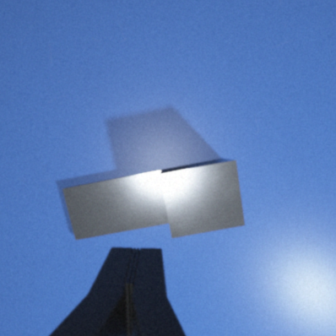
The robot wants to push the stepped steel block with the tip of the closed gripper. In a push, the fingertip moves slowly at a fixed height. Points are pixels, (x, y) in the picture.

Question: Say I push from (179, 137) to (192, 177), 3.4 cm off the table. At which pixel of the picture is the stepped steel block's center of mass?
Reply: (180, 197)

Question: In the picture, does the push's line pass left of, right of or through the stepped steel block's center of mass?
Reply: Right of it

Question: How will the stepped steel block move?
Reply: It slides, and turns clockwise by about 15° (seen from above).
